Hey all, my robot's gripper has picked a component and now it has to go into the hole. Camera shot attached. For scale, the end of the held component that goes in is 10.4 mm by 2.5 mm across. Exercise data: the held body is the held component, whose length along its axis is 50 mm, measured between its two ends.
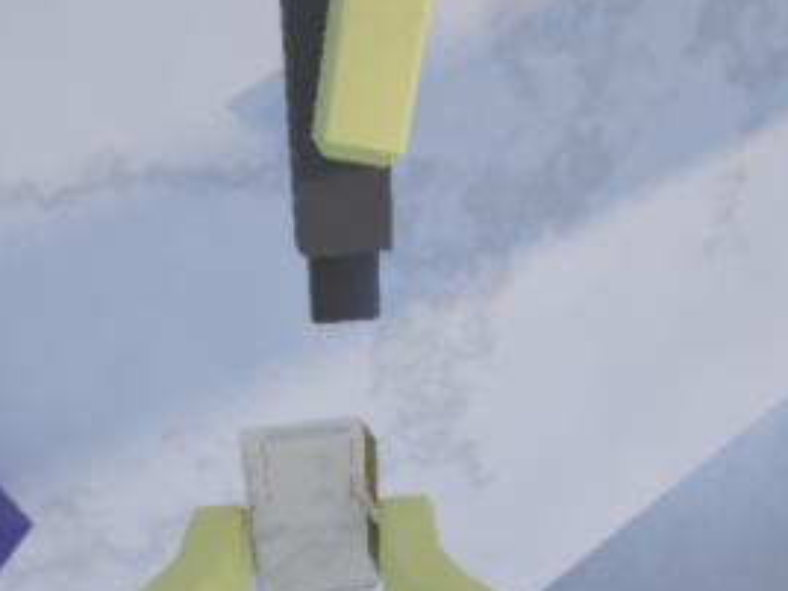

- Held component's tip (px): (346, 319)
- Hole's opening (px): (306, 433)
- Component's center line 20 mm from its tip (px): (340, 177)
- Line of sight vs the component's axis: 75 deg
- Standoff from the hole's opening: 10.1 mm
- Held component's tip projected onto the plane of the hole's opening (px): (348, 384)

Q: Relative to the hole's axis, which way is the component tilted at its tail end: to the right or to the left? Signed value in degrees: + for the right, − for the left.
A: 0

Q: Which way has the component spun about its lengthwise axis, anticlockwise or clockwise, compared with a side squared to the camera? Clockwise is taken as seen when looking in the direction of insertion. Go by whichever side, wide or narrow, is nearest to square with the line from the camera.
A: Anticlockwise

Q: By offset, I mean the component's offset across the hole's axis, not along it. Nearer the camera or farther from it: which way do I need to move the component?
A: Nearer the camera.

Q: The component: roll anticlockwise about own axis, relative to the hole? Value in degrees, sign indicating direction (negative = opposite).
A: -2

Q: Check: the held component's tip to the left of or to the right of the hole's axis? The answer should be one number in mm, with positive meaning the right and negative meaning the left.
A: +6.3

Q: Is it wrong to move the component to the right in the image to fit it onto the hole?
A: Yes
